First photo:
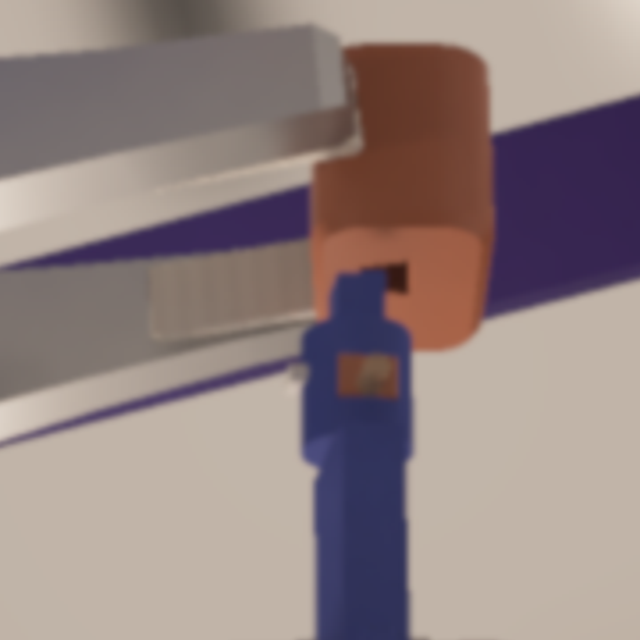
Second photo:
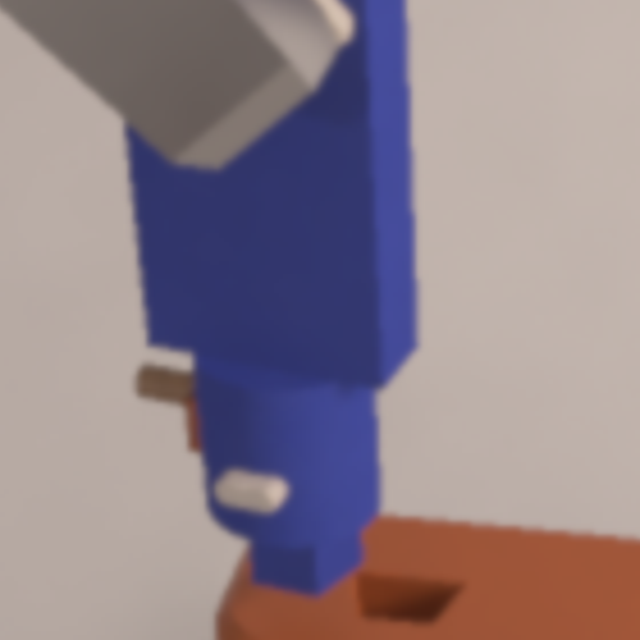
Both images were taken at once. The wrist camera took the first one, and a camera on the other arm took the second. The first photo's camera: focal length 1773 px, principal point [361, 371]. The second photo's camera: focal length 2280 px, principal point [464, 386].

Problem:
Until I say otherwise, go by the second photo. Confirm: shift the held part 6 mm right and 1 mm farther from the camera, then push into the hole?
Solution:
No. Roll the held part 11° counterclockwise, as seen from its tail end. Then make that move, and guide it straight in.
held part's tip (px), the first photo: [355, 283]
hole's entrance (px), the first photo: [385, 278]
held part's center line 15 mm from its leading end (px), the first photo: [357, 463]
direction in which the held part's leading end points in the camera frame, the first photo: [-0.01, -0.92, 0.39]
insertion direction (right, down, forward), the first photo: [0.00, -0.92, 0.38]
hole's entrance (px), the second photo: [403, 598]
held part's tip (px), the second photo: [299, 573]
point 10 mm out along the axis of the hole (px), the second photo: [396, 447]
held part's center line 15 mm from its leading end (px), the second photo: [282, 332]
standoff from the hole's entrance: 3 mm
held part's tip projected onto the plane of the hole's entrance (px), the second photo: [302, 615]
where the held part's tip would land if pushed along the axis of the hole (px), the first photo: [355, 250]
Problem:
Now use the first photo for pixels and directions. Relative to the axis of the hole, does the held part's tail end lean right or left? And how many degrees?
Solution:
1° right
